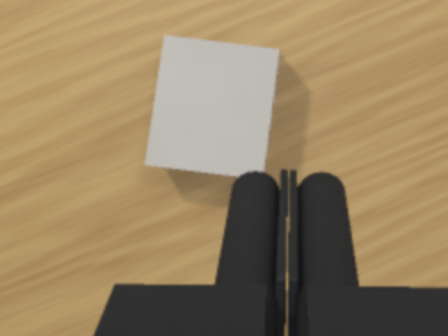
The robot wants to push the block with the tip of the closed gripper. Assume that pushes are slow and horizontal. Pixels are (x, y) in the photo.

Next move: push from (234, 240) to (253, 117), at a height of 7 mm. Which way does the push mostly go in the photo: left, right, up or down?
up

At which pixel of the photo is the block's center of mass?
(216, 105)

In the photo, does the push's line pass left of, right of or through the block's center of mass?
Right of it

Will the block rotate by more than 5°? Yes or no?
Yes
